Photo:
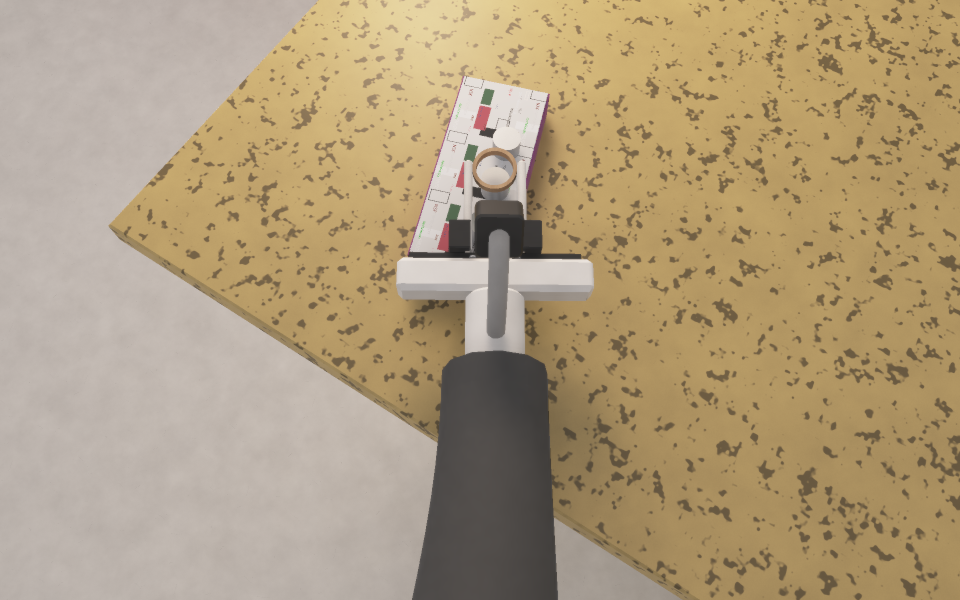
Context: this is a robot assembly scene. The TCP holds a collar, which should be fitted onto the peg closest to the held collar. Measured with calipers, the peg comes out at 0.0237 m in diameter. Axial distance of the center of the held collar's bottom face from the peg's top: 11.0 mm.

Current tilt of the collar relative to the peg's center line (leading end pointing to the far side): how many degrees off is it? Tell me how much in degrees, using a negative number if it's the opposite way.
8
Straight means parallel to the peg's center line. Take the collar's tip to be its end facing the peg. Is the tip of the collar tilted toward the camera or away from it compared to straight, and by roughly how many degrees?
Away from the camera, 8°
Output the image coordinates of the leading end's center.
x=494, y=172
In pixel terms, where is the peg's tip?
x=495, y=179
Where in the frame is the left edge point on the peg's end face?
x=481, y=178
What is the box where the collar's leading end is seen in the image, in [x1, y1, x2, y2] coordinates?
[472, 151, 516, 192]
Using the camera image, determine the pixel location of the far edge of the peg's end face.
x=496, y=166
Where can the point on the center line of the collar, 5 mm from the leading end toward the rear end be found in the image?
x=494, y=169
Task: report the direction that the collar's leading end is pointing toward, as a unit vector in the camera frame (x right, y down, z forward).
[0.03, 0.27, 0.96]
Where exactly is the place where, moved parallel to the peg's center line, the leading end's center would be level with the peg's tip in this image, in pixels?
x=494, y=179
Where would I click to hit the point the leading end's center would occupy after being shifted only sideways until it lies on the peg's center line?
x=495, y=172
